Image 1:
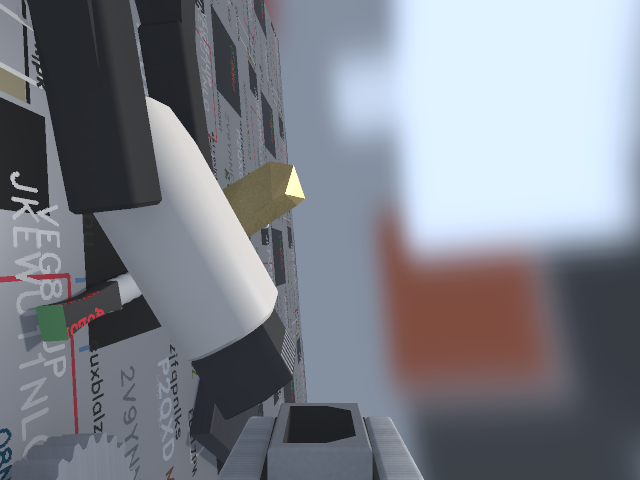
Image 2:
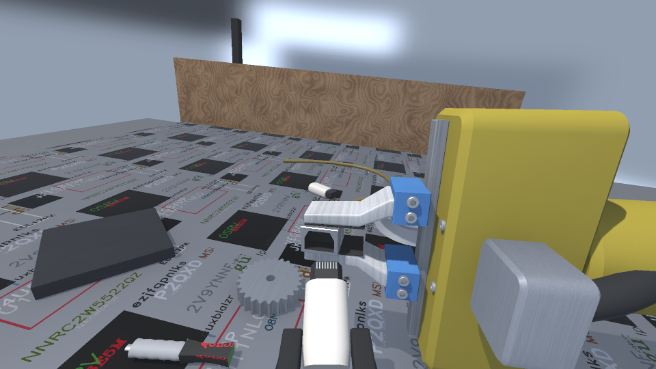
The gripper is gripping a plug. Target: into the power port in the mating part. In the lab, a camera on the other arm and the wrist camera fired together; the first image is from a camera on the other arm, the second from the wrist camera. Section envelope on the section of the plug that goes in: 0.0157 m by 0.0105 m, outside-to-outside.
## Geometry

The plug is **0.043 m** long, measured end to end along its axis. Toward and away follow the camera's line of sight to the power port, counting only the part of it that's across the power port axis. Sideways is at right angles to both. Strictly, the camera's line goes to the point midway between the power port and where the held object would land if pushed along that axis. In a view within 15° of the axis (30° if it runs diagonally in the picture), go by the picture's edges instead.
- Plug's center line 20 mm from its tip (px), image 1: [201, 267]
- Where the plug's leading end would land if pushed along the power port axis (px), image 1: [265, 437]
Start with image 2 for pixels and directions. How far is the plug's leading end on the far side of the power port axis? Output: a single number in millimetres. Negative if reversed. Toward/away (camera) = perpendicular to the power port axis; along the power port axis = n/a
+5.9
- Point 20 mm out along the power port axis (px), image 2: [308, 262]
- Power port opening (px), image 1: [319, 422]
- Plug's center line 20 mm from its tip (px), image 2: [326, 307]
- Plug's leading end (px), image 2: [326, 266]
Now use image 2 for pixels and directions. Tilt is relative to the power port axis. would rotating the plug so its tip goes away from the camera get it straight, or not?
yes
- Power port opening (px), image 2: [319, 241]
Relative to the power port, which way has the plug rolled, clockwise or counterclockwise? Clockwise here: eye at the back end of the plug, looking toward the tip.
Clockwise
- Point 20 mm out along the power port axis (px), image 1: [319, 303]
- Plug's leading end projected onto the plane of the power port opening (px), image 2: [330, 256]
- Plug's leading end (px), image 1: [265, 377]
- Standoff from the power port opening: 9.1 mm
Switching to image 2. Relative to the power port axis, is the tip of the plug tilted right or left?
Left
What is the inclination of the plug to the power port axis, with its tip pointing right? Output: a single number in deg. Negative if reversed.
-20
